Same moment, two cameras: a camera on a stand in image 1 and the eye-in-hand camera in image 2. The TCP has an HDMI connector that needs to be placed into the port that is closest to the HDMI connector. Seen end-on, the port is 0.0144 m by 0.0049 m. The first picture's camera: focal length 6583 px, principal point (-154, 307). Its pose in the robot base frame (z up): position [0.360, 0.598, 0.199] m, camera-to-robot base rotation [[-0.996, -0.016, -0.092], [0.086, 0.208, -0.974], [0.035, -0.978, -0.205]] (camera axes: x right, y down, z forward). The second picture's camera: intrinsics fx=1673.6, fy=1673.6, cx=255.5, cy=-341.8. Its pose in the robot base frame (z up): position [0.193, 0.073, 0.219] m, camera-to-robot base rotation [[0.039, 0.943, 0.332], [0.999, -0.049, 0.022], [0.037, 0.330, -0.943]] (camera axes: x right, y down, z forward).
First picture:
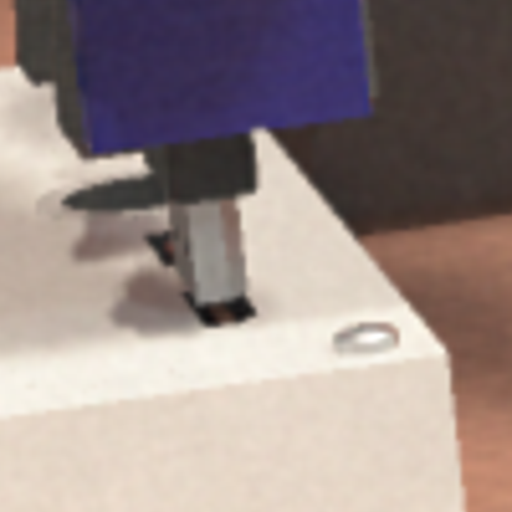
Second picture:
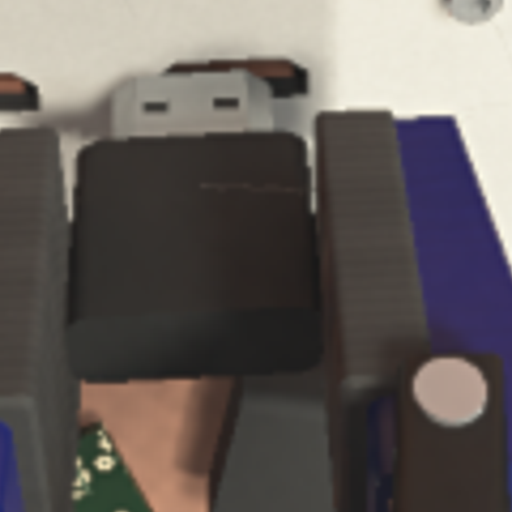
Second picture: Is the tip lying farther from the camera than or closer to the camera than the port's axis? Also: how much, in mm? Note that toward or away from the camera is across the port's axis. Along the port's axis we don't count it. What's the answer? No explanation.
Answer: 0 mm
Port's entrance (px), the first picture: (221, 306)
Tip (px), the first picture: (213, 285)
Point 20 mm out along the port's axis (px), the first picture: (194, 69)
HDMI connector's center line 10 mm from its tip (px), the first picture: (200, 168)
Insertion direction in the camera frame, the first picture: [0.12, 0.97, 0.22]
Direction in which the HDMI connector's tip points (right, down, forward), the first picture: [0.12, 0.97, 0.22]
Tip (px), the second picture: (192, 90)
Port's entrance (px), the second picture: (230, 80)
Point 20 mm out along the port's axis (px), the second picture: (238, 253)
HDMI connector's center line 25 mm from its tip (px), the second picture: (195, 318)
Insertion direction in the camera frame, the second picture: [-0.04, -0.48, 0.88]
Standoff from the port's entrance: 1 mm
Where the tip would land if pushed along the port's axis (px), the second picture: (192, 82)
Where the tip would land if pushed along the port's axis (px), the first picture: (215, 297)
